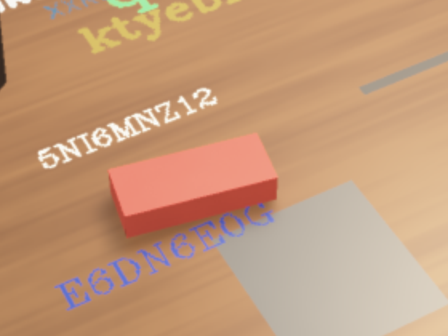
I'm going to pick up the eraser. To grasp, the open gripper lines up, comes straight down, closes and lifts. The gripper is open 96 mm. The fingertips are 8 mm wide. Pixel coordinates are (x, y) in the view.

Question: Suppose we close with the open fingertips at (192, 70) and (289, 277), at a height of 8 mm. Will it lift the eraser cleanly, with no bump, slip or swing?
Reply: Yes
